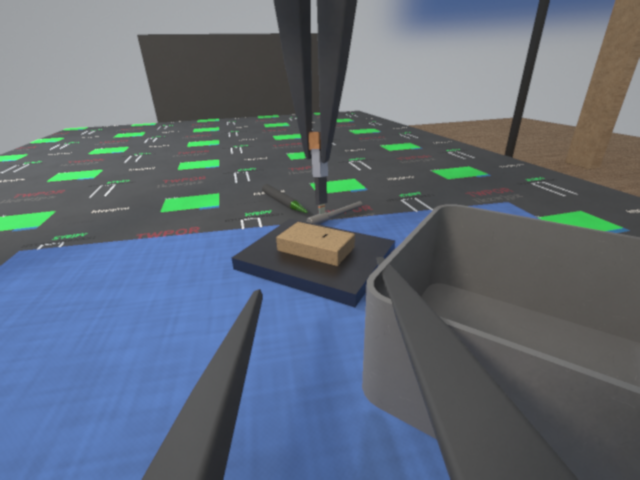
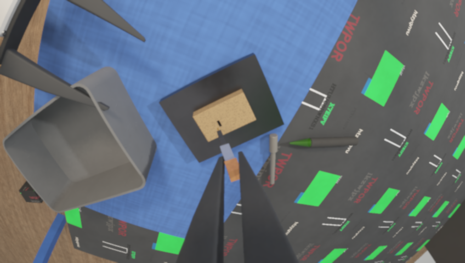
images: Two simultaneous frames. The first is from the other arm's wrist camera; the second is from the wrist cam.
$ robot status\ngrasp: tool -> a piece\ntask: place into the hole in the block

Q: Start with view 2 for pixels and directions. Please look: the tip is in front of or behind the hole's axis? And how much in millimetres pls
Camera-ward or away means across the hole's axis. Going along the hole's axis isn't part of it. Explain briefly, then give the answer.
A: View 2: tip at [218, 130], hole at [219, 123]
View 1: tip at [322, 213], hole at [325, 235]
Let g be the gap along the axis, d the offset away from view 2's camera, and s the offset to the right in view 2
s ≈ -1.5 mm
In view 2 it looks 5.4 mm out along the axis: 0.44 g + 0.9 d + 0.01 s = 5.4
In view 1 it looks 15.7 mm out along the axis: 0.89 g + 0.29 d + 0.35 s = 15.7
Solving: g = 19.4 mm, d = -3.4 mm
So: in front, 3.4 mm
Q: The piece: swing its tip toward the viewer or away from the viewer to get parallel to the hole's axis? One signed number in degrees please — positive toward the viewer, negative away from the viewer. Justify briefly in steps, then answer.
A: Tip at [218, 130]
50 mm back along its center line: [233, 170]
If it were straight, that would be at [221, 166]
The difference has a component of 6.3 px away from the viewer
At about 1.21 px/mm, that's 6.3 / 1.21 = 5.2 mm
Its tail end leans asin(5.2 / 50) = 6° that way, so its tip points toward the viewer
So: -6
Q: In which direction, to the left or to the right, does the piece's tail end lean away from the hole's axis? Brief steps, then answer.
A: Tip at [218, 130]
50 mm back along its center line: [233, 170]
If it were straight, that would be at [221, 166]
The difference has a component of 12.1 px to the right
At about 1.54 px/mm, that's 12.1 / 1.54 = 7.9 mm
Its tail end leans asin(7.9 / 50) = 9° that way, so its tip points to the left
So: right
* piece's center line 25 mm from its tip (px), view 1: [320, 177]
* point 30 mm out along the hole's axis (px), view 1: [324, 197]
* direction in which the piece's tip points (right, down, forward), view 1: [0.04, 0.96, 0.29]
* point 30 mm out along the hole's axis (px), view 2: [221, 140]
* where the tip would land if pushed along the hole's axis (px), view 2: [217, 120]
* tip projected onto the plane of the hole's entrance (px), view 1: [322, 237]
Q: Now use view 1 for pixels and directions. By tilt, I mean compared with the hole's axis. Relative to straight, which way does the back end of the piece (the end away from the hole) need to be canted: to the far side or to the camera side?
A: Camera side
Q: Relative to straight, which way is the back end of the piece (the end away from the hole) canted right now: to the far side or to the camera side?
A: Far side
